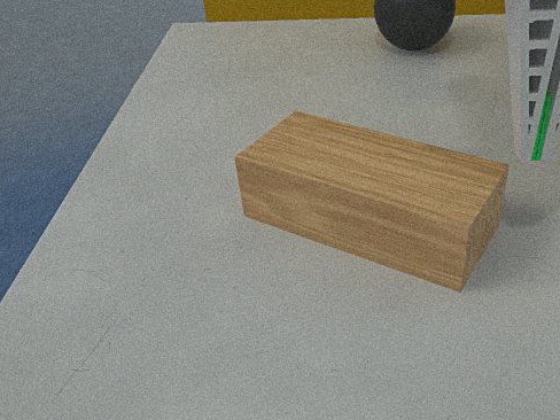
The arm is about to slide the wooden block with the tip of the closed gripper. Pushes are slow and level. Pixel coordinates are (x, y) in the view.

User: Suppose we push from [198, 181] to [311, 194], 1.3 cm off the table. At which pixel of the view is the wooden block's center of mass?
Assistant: [369, 191]

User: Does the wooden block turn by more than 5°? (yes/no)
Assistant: no
